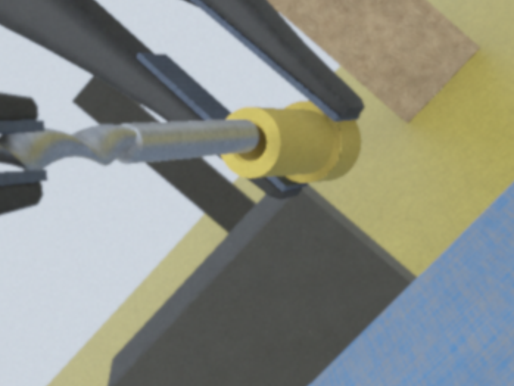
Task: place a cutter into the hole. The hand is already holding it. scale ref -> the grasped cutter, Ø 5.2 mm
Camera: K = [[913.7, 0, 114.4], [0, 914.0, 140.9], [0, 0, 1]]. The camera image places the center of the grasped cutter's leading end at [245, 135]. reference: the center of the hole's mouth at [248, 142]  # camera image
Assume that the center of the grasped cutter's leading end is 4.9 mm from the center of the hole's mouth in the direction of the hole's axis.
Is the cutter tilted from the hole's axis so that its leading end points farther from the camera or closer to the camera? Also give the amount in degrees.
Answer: 2° farther
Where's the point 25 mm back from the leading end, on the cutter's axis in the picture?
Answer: [151, 142]
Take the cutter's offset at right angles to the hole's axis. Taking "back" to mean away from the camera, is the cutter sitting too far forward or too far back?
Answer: too far forward
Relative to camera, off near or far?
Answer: Near
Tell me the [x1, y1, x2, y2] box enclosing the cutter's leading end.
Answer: [233, 122, 257, 149]
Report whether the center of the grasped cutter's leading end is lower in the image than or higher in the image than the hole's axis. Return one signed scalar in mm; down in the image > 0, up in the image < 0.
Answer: -1.0
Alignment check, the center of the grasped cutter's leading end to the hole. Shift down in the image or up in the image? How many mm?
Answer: 1.0 mm down
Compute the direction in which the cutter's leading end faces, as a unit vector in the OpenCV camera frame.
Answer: [0.61, -0.04, 0.79]
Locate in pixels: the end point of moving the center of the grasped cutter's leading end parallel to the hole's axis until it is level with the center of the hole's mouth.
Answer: [261, 135]
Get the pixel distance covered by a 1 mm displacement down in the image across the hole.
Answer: 6.3
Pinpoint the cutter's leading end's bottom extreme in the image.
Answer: [245, 149]
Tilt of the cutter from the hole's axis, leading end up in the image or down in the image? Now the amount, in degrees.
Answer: 2° up
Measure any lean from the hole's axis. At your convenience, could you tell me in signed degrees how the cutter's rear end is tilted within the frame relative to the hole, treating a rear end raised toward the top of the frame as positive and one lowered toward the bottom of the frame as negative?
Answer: -2°
